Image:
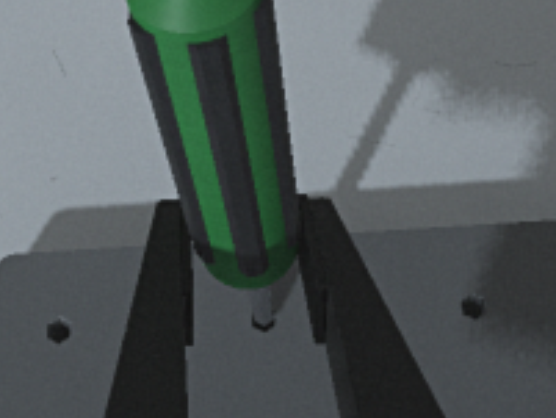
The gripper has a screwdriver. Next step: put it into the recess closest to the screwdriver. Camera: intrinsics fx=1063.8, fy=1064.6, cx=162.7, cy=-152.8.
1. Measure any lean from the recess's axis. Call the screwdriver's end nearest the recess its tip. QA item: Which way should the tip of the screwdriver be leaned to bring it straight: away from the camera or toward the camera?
The tip should be leaned 2° away from the camera.
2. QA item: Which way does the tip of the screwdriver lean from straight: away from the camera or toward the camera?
The tip leans 2° toward the camera.
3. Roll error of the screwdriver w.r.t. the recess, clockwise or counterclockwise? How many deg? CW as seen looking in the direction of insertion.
Hard to tell from this view: probably between 25° clockwise and 5° counterclockwise. I'd look again from closer, or from another side.
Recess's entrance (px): (263, 318)
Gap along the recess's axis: 1.4 mm
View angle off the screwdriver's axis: 21°
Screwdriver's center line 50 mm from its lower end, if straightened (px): (252, 201)
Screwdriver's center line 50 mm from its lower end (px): (238, 193)
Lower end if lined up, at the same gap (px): (263, 316)
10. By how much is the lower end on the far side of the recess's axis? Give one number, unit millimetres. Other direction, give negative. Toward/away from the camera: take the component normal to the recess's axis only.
0.1
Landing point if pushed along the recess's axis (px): (264, 317)
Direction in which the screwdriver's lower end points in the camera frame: [0.15, 0.69, 0.71]
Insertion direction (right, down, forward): [0.10, 0.68, 0.73]
